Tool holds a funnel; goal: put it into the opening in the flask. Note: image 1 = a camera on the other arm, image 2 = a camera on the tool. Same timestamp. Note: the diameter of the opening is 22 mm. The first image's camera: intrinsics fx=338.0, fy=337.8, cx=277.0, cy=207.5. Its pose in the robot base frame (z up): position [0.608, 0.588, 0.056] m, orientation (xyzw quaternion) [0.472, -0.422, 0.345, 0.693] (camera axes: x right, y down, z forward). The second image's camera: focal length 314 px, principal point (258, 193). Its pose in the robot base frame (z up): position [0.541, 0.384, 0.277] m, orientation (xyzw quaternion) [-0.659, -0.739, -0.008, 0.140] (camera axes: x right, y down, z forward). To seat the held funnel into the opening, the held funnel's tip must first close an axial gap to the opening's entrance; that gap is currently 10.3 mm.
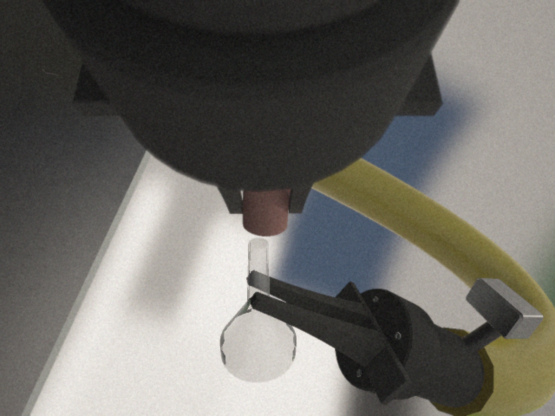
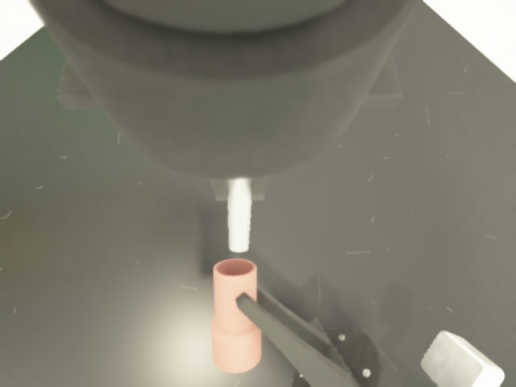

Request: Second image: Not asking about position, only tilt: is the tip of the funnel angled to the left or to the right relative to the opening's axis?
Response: left
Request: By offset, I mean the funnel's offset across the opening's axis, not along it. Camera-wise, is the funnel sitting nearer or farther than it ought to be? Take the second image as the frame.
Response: farther
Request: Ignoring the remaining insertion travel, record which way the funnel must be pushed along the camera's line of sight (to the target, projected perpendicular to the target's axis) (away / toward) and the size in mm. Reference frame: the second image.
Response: Toward, 3.8 mm
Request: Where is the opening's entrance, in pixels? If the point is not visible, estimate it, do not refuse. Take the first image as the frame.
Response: (265, 224)
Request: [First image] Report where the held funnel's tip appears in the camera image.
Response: (258, 242)
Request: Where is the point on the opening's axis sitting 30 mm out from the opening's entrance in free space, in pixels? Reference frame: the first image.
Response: (263, 267)
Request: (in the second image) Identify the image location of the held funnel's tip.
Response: (238, 248)
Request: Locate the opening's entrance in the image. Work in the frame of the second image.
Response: (234, 267)
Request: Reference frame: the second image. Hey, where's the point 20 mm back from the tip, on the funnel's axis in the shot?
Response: (239, 215)
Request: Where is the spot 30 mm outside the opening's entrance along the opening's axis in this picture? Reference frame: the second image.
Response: (233, 217)
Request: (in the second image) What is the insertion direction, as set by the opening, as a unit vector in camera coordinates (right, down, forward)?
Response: [0.01, 0.98, 0.21]
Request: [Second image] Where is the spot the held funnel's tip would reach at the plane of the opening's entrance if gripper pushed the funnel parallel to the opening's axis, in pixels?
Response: (239, 264)
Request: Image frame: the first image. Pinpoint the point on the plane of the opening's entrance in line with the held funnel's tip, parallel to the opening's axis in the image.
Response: (258, 227)
